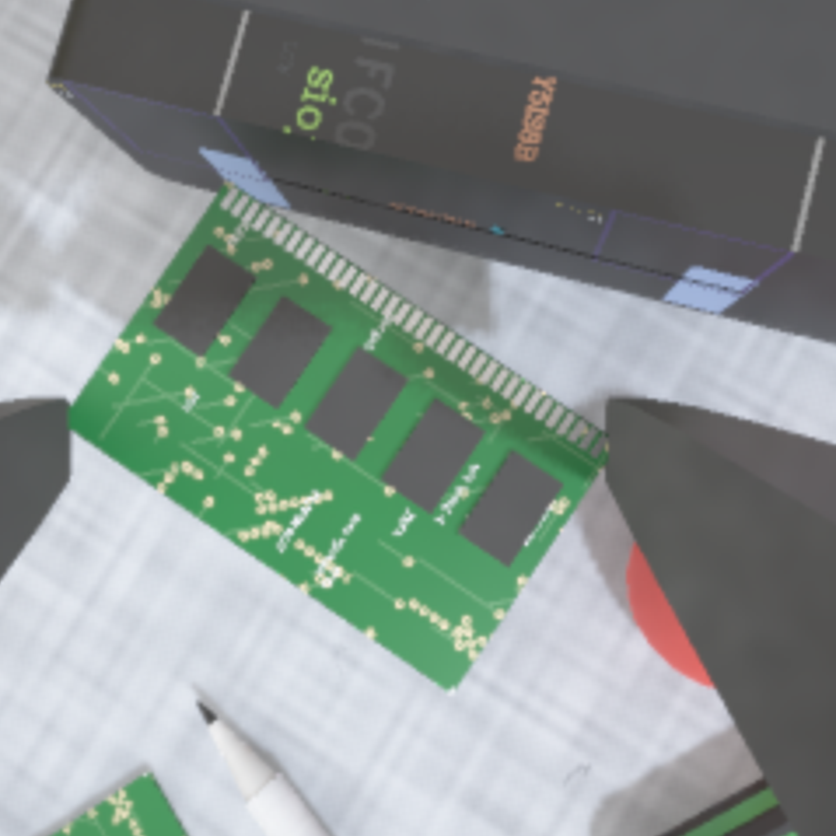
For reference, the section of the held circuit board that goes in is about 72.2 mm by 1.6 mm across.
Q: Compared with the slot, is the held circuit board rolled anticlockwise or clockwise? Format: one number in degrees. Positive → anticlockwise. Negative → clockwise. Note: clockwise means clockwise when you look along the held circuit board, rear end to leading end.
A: -6.2

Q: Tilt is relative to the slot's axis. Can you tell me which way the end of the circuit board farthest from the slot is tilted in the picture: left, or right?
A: Left

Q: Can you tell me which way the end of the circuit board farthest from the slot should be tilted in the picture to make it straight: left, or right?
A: Right

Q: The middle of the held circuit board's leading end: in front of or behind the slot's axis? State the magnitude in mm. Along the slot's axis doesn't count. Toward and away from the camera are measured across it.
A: Can't tell exactly from this view: somewhere between 1.0 mm behind and 12.0 mm behind. A closer look or another angle would help.

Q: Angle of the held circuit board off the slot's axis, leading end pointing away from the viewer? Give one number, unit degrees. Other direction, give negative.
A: -1.5

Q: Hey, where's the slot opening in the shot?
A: (498, 233)

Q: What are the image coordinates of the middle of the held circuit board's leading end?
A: (421, 309)

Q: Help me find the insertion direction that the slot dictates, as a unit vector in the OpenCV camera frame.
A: [0.26, -0.96, 0.10]

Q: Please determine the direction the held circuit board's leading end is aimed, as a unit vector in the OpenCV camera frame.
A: [0.56, -0.83, 0.05]

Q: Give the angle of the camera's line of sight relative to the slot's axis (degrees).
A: 78.0

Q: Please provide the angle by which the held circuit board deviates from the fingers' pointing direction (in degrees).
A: 80.2

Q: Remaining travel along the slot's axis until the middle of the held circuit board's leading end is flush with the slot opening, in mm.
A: 13.6 mm

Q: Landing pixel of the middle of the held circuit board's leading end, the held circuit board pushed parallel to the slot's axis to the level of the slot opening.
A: (443, 225)

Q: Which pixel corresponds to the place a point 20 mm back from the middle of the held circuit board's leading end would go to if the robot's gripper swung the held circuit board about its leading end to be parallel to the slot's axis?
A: (387, 436)
